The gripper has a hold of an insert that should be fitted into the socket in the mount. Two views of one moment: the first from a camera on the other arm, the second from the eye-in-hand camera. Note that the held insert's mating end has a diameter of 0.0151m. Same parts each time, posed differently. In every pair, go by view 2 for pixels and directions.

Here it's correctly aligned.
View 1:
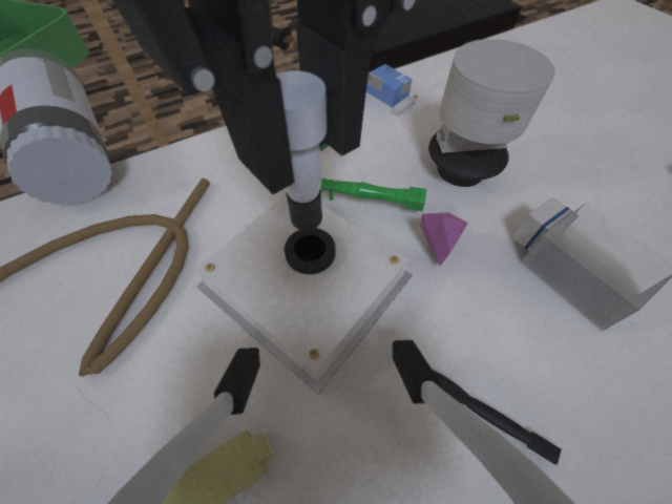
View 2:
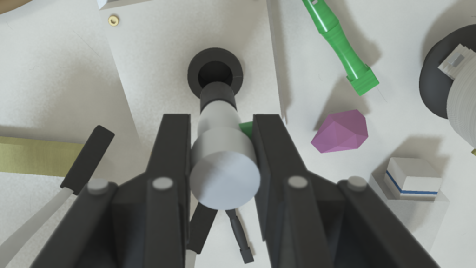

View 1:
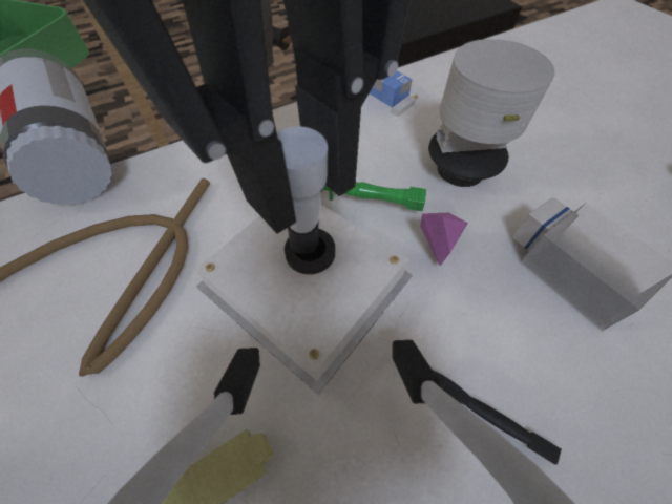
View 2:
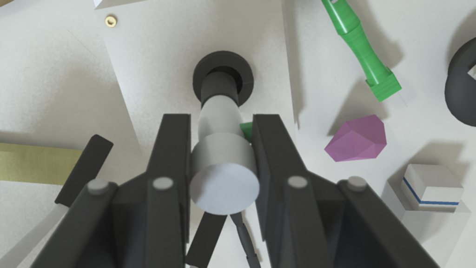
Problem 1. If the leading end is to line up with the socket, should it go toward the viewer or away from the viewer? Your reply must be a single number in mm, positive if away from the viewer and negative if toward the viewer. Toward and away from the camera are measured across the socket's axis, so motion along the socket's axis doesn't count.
1.5
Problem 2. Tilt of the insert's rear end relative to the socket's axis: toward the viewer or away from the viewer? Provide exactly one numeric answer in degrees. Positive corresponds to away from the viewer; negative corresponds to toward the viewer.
4
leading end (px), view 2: (218, 86)
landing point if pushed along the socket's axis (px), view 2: (218, 81)

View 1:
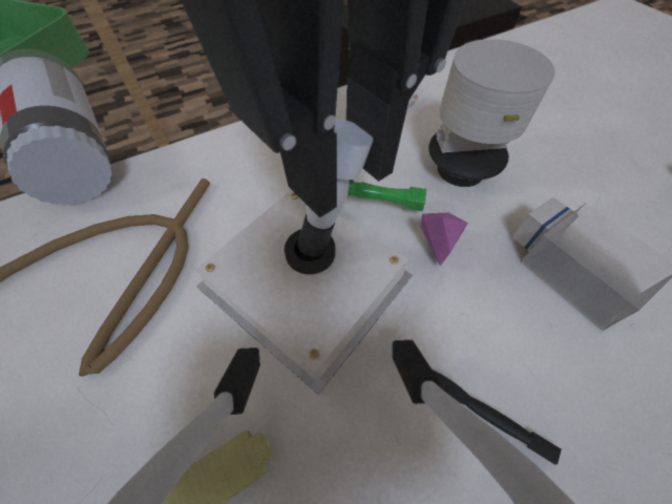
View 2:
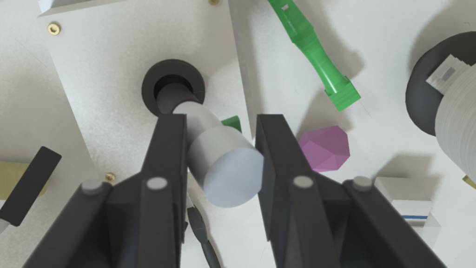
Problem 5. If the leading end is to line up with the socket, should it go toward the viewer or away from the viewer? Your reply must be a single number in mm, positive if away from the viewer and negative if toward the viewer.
-1.6
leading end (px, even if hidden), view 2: (173, 98)
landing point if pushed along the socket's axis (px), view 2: (173, 96)

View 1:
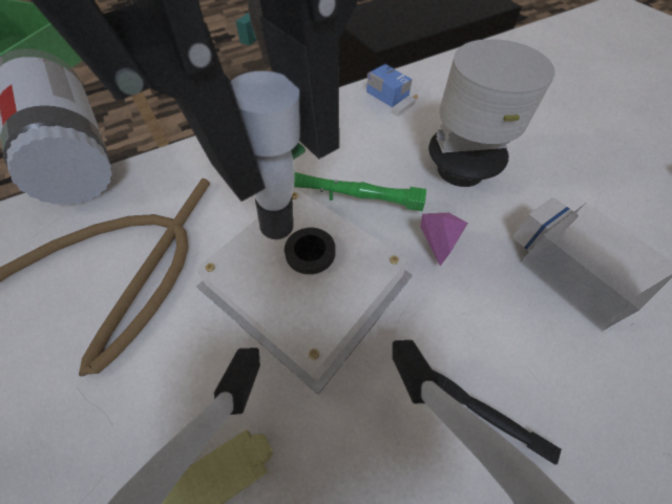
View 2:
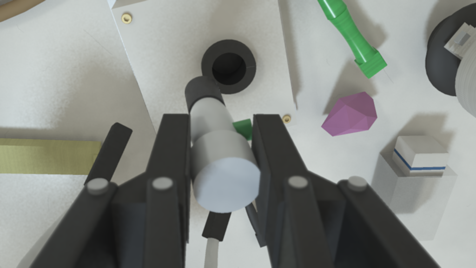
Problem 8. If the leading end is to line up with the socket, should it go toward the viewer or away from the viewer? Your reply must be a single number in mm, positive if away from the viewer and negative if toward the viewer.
4.3
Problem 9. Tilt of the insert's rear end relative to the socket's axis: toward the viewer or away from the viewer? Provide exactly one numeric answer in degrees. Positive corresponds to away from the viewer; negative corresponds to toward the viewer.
3
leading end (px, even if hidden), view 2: (201, 91)
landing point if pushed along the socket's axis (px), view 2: (198, 67)
